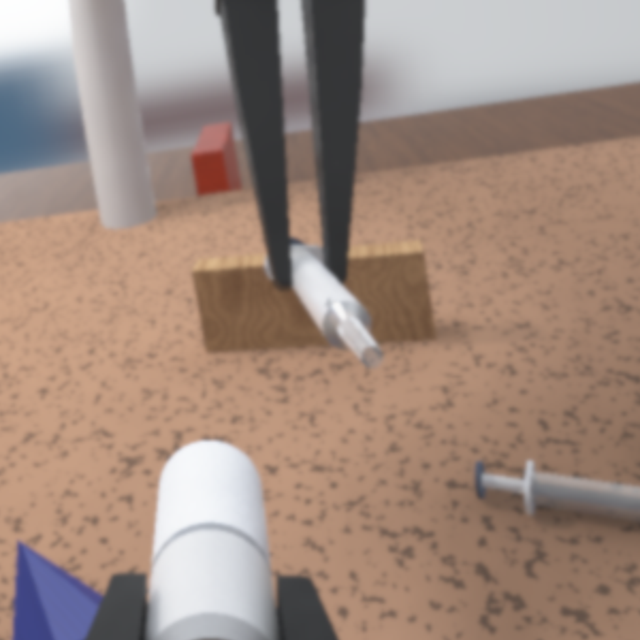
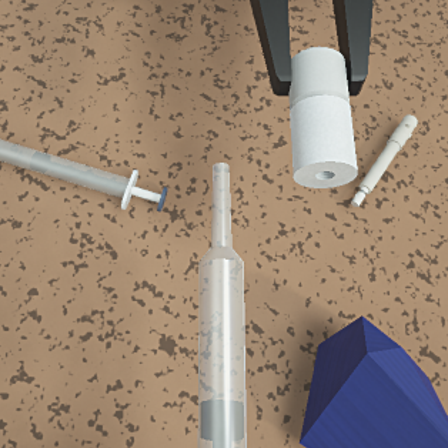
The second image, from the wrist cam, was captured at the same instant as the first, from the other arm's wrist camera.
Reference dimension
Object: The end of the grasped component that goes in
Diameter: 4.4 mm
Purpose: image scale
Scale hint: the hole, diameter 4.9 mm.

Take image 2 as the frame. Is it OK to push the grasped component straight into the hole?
No. Tilt the grasped component's rear end 9° toward the viewer, pivoting on its tip. Move the grasped component 24 mm to the right and 21 mm away from the viewer. Then push it straight in.
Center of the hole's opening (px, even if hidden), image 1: (210, 490)
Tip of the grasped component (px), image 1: (372, 357)
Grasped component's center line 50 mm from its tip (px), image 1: (322, 294)
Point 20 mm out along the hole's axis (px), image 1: (209, 423)
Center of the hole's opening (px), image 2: (325, 175)
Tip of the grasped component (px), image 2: (221, 165)
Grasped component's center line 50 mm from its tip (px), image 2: (222, 412)
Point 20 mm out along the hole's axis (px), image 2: (331, 251)
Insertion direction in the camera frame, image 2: [0.03, -0.90, 0.43]
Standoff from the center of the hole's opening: 7 mm
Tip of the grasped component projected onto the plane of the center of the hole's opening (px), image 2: (221, 139)
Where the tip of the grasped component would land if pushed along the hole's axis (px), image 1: (381, 376)
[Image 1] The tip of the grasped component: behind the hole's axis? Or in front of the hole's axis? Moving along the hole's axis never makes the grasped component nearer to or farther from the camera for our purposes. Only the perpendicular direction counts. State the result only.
In front
